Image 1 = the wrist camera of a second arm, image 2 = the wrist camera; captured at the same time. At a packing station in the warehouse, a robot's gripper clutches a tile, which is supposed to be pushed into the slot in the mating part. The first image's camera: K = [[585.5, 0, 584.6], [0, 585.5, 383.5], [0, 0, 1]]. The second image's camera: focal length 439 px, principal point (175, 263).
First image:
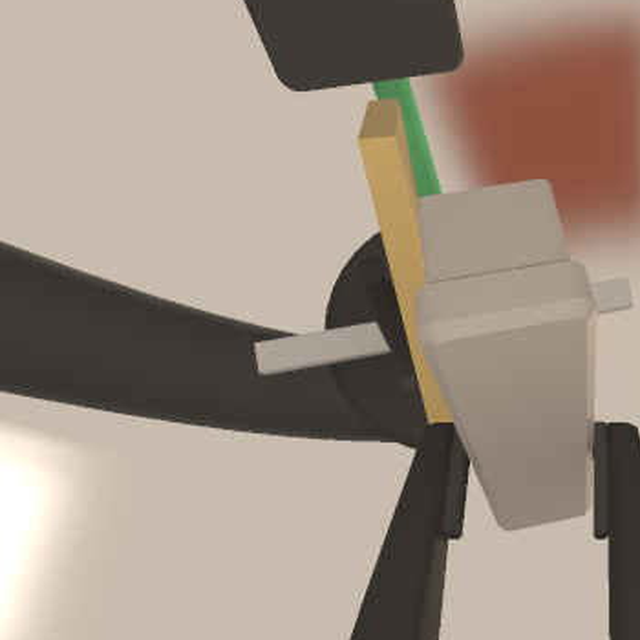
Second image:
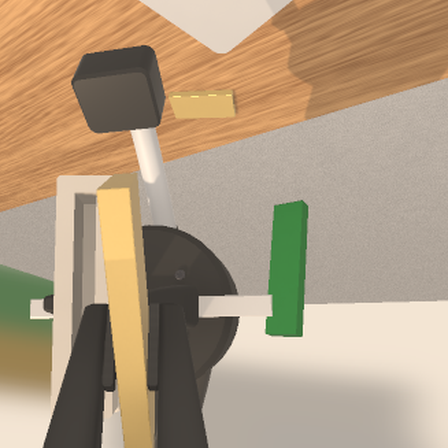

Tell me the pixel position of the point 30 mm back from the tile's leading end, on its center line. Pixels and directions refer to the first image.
(414, 247)
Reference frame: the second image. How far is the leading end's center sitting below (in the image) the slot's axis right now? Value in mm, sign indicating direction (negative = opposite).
-0.9
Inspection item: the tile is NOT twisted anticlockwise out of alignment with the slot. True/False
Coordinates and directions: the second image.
False
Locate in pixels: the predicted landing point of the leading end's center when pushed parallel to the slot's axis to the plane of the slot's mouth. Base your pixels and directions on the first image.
(420, 358)
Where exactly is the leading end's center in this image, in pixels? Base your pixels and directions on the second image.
(135, 287)
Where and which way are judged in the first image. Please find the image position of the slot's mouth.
(512, 343)
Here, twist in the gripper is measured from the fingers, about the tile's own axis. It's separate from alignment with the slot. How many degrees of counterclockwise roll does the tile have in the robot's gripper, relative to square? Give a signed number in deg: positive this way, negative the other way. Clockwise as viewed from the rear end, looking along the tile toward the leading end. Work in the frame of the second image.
+3
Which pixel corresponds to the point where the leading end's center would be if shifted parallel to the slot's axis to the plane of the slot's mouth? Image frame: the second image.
(139, 289)
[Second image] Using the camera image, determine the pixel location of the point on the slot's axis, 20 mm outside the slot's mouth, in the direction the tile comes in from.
(67, 288)
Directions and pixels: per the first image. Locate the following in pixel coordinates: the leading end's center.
(415, 305)
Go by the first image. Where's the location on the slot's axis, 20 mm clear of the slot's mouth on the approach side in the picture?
(497, 265)
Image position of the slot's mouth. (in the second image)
(83, 292)
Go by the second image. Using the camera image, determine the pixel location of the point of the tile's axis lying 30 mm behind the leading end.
(129, 333)
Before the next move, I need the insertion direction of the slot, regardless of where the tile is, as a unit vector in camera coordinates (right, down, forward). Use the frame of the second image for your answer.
[0.00, 0.13, 0.99]
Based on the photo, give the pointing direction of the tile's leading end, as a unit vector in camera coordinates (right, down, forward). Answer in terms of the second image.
[-0.04, -0.28, 0.96]
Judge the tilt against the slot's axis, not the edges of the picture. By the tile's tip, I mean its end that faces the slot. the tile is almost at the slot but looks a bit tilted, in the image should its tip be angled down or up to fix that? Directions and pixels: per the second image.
its tip should be angled down.
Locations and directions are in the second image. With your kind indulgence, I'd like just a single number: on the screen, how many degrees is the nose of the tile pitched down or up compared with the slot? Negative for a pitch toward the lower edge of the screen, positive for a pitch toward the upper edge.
+23°
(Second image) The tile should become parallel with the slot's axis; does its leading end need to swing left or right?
right
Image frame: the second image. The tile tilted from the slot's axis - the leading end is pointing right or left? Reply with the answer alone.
left
